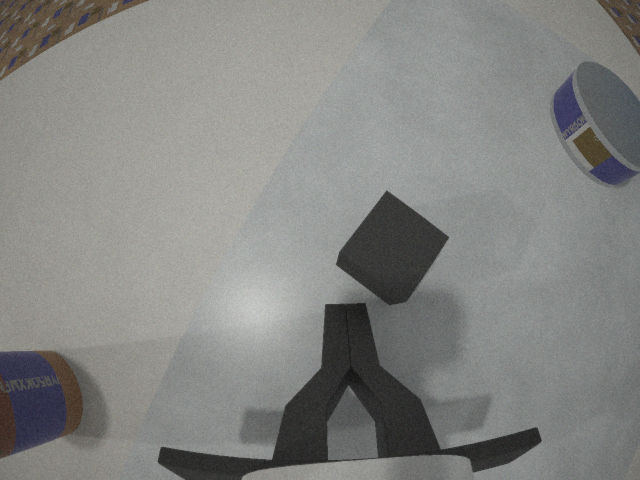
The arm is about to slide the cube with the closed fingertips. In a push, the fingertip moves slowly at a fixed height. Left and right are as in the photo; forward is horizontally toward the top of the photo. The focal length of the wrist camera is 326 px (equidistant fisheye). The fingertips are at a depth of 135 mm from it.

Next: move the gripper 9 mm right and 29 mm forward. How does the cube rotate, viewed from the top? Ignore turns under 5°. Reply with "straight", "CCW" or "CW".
CW

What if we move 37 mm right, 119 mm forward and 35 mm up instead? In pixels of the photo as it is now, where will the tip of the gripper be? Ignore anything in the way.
[420, 43]

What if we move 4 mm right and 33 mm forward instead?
[353, 240]

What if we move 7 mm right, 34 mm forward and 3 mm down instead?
[358, 239]

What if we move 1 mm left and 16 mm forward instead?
[341, 277]

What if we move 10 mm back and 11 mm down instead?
[343, 337]

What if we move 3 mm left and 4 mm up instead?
[338, 315]
